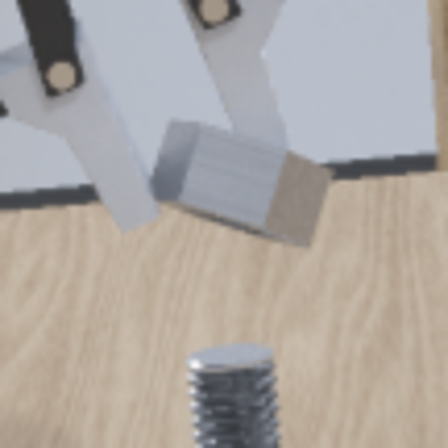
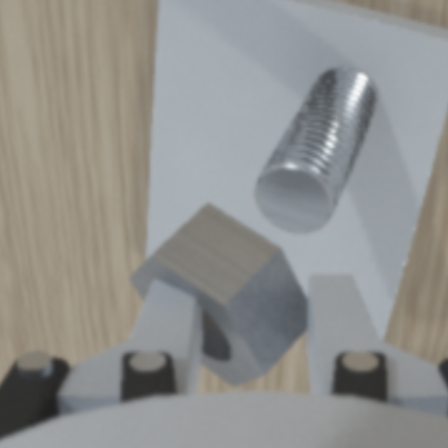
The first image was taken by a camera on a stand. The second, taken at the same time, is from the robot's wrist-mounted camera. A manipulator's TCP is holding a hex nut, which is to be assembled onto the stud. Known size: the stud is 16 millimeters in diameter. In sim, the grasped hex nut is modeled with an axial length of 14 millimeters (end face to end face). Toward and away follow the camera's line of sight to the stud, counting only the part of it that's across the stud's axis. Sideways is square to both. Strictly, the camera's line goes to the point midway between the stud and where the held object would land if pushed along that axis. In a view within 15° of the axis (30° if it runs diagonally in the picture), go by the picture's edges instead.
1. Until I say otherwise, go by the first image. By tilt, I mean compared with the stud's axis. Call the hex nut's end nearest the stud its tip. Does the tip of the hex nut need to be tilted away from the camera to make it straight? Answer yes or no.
yes

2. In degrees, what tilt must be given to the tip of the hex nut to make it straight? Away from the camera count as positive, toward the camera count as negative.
+14°

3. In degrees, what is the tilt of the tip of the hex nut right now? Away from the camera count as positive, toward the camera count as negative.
-14°

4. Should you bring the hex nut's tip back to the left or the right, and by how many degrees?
The right, 23°

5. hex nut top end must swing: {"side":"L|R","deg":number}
{"side":"L","deg":23}

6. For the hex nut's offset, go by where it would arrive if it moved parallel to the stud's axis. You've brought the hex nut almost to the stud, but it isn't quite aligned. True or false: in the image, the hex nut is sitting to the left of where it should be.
False

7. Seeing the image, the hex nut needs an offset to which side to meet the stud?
The left

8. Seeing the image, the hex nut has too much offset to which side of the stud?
The right
